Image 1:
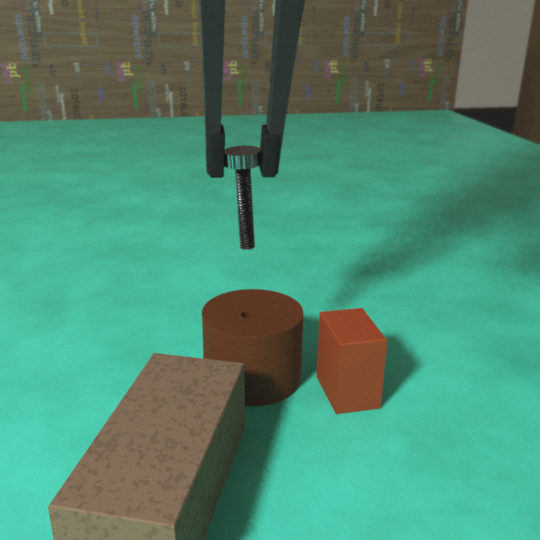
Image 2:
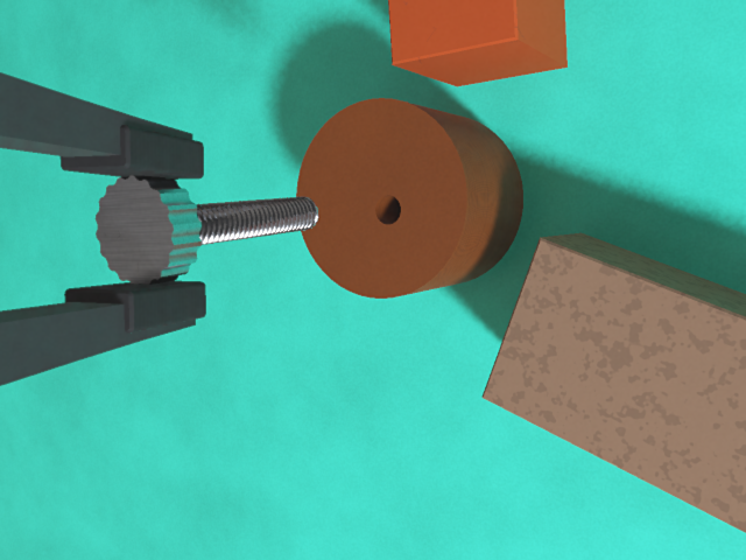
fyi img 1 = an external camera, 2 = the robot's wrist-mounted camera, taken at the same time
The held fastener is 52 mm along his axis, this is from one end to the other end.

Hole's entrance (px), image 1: (248, 314)
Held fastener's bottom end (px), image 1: (247, 247)
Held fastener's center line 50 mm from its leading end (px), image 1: (242, 153)
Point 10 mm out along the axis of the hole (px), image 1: (248, 298)
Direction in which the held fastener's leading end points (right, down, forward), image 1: [0.04, 0.90, 0.44]
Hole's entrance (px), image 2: (388, 209)
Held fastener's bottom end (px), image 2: (305, 213)
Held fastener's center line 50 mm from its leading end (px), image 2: (140, 230)
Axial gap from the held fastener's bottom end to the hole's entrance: 4.03 cm
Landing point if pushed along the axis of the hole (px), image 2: (391, 212)
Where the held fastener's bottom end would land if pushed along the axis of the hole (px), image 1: (247, 315)
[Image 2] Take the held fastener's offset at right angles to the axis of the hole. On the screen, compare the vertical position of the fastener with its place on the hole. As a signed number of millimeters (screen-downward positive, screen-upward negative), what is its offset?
+0.7 mm
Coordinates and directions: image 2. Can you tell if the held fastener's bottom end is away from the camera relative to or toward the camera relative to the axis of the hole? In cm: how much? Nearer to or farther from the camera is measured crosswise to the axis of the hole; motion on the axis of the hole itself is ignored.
Toward, 0.10 cm
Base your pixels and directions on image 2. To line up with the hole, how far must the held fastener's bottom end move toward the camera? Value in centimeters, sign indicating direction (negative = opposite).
-0.10
